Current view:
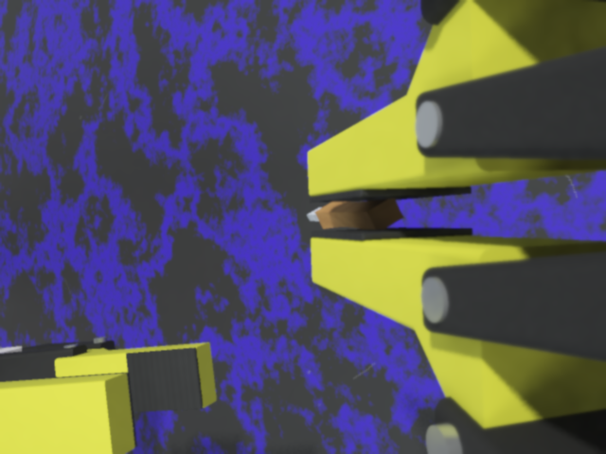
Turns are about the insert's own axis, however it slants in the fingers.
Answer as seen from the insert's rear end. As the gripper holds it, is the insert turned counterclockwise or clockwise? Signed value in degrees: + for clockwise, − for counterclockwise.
-27

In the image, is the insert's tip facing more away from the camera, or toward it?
away

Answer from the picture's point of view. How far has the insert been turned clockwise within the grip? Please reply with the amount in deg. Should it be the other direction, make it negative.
-27

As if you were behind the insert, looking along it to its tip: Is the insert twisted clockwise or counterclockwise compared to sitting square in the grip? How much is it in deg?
counterclockwise, 27°
